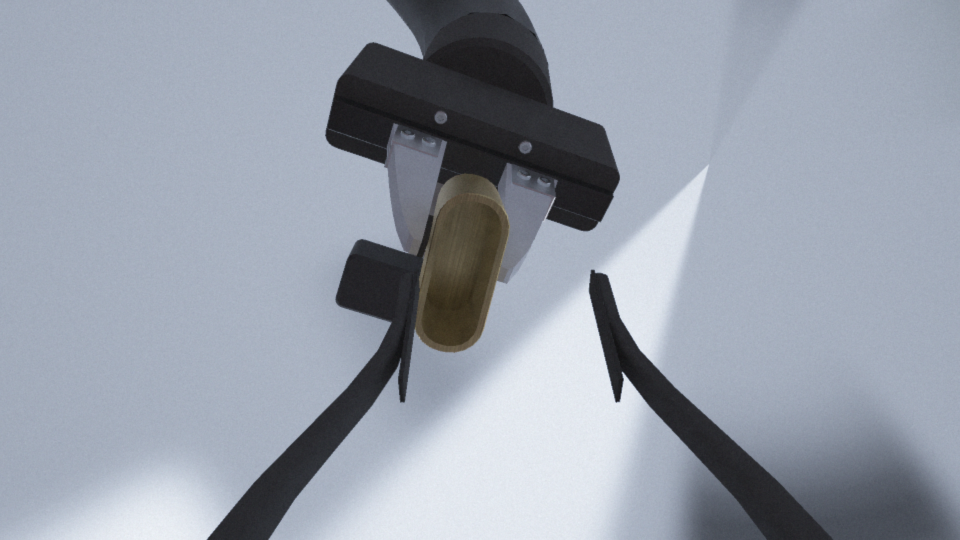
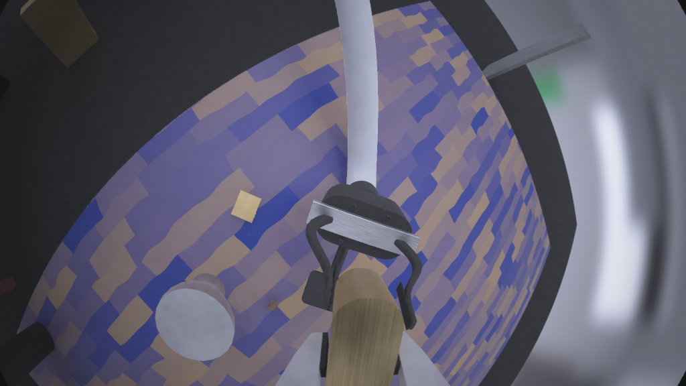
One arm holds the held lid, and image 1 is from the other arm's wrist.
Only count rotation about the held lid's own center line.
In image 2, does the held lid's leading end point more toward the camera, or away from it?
Away
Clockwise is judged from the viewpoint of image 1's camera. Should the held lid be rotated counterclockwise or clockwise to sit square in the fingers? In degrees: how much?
6 degrees clockwise
